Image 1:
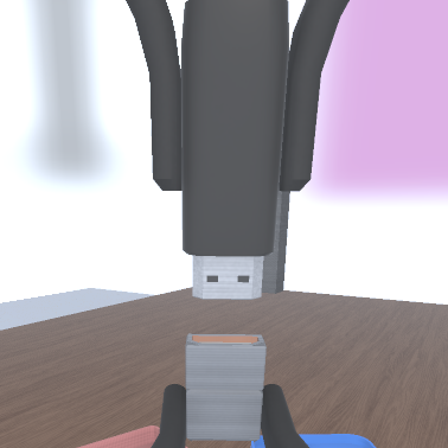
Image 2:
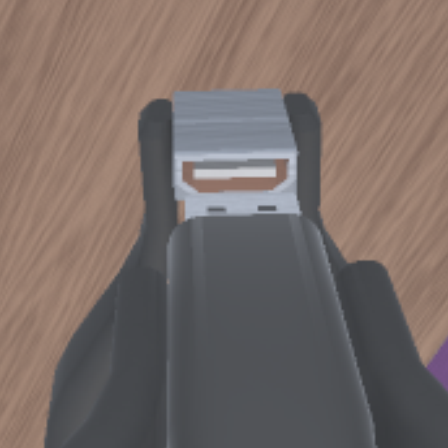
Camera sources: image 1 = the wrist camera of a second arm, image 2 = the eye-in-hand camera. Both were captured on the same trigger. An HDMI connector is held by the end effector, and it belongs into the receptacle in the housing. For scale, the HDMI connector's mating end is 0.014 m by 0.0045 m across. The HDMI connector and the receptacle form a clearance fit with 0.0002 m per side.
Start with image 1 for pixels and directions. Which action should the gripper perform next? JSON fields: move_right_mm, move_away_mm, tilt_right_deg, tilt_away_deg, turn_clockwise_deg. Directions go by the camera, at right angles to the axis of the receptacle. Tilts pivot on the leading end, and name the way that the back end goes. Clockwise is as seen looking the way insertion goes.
{"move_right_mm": 0.0, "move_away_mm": 0.0, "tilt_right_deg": 0, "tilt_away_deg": 0, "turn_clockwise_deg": 0}
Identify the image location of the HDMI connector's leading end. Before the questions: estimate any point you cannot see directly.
(226, 296)
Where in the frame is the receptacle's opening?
(225, 339)
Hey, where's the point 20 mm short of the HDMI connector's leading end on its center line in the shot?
(230, 193)
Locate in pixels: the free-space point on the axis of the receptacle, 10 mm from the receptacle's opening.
(226, 294)
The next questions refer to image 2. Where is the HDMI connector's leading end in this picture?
(239, 208)
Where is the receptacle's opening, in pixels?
(235, 175)
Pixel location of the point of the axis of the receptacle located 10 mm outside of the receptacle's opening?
(240, 210)
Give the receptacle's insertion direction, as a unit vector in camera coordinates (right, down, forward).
[-0.02, -0.45, 0.89]
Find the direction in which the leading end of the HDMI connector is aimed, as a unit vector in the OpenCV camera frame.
[-0.02, -0.45, 0.89]
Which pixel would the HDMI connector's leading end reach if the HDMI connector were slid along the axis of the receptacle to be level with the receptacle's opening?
(235, 175)
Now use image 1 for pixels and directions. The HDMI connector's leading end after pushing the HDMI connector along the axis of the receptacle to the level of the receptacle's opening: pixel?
(225, 339)
